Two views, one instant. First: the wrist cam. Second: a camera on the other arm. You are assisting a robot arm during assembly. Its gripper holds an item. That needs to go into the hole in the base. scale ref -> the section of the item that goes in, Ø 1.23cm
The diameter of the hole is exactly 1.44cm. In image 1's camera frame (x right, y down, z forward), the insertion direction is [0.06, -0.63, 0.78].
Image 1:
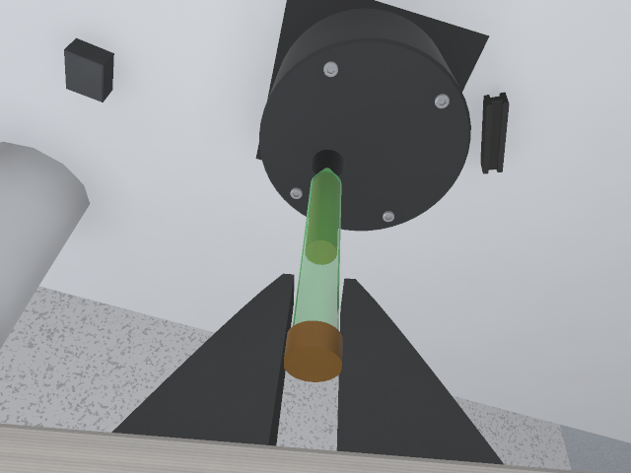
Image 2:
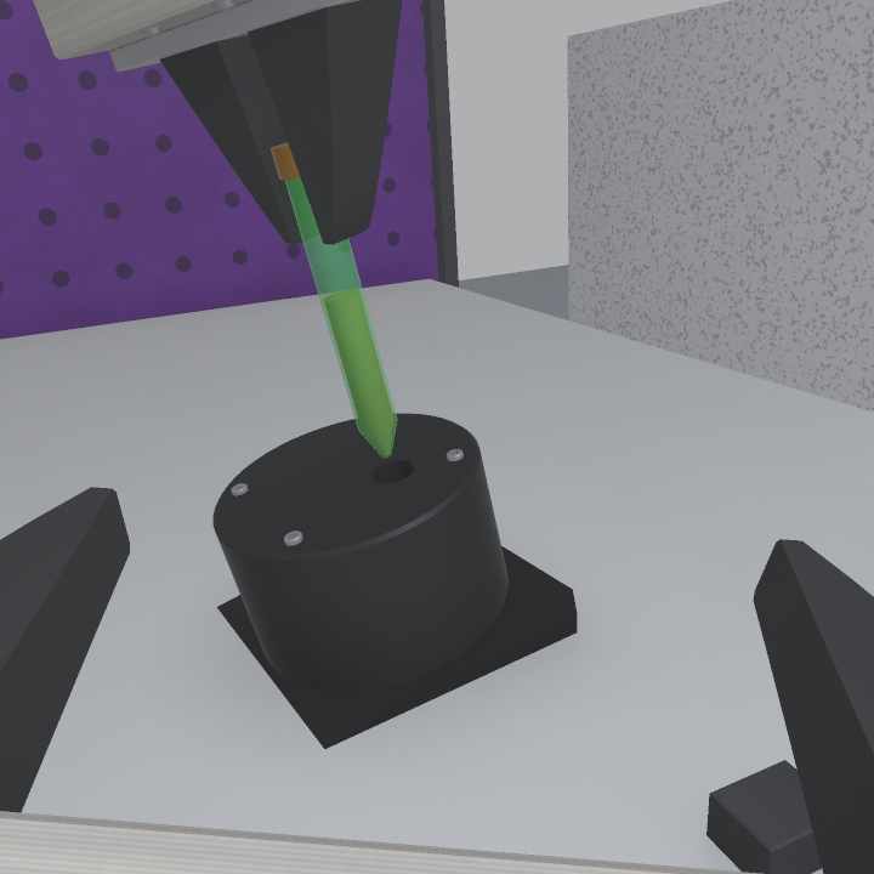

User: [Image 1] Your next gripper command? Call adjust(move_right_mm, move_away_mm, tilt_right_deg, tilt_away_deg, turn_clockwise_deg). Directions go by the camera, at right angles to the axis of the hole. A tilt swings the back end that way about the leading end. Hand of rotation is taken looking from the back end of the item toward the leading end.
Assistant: adjust(0.1, 0.5, 0, 0, 0)
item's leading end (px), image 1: (327, 171)
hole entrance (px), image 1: (327, 164)
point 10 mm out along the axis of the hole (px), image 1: (327, 176)
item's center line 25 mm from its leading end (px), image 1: (324, 205)
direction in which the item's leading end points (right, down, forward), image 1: [0.06, -0.62, 0.78]
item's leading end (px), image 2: (386, 455)
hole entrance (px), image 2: (392, 471)
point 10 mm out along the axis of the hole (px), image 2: (384, 444)
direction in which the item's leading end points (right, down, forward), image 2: [0.22, 0.87, 0.43]
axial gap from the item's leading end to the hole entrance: 6.2 mm
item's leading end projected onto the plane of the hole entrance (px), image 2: (391, 472)
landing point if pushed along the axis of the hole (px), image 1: (327, 163)
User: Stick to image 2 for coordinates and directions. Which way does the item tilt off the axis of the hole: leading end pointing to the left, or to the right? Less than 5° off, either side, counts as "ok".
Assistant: ok
